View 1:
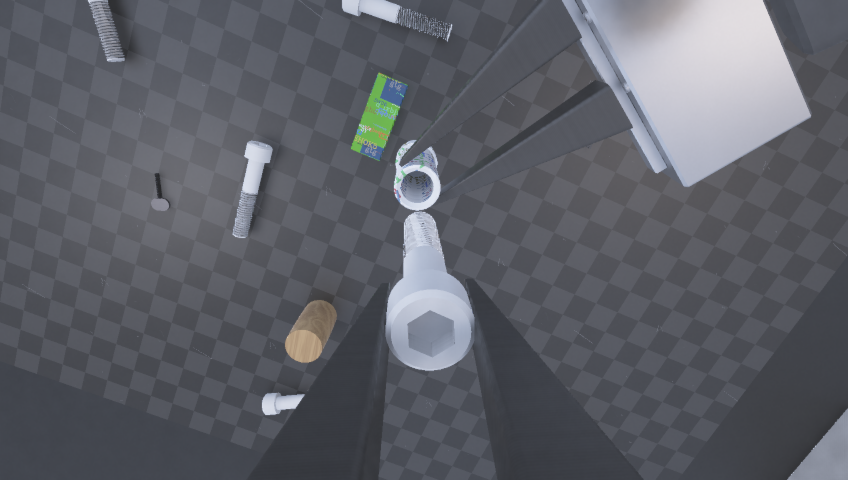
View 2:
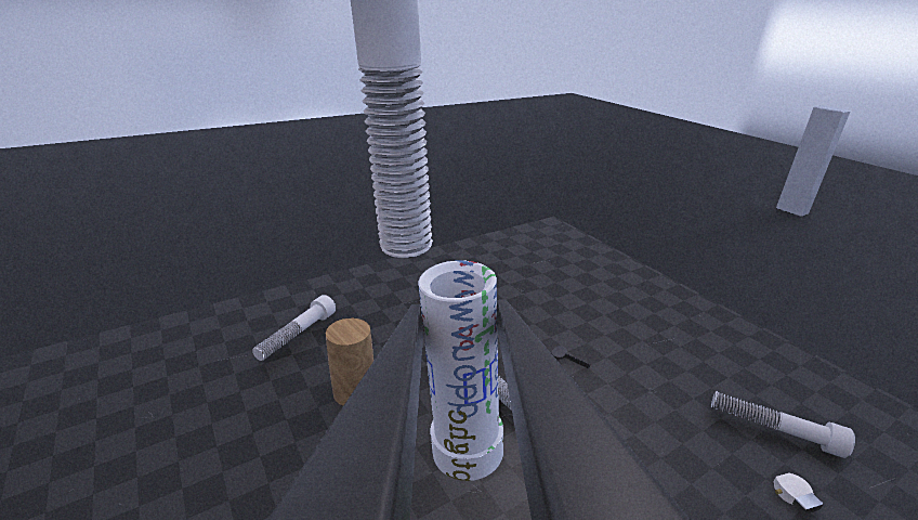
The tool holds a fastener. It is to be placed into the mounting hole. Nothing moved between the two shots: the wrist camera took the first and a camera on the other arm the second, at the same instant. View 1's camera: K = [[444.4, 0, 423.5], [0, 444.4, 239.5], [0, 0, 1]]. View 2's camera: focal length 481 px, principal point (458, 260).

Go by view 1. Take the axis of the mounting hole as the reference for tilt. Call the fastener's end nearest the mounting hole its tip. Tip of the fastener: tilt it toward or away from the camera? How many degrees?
Toward, 2.7°

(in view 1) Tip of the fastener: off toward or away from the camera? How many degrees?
Away, 2.7°

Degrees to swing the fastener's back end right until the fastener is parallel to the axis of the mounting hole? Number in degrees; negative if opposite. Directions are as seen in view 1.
-1.0

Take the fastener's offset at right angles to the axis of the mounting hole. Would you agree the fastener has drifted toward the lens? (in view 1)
No

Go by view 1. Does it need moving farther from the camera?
No.

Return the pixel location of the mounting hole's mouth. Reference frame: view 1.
(417, 188)

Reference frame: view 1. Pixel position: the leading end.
(420, 226)

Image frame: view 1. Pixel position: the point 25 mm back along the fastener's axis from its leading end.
(421, 242)

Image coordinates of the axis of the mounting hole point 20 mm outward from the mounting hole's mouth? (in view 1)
(417, 199)

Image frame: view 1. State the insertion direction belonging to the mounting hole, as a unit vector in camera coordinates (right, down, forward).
[-0.02, -0.35, 0.93]

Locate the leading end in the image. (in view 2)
(406, 245)

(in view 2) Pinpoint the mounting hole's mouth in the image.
(457, 278)

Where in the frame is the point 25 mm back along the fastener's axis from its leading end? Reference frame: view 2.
(399, 166)

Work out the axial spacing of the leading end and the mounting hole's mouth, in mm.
7

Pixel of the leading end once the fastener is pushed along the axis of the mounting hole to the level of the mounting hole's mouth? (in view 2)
(408, 265)

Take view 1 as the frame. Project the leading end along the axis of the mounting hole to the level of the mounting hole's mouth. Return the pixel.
(419, 222)
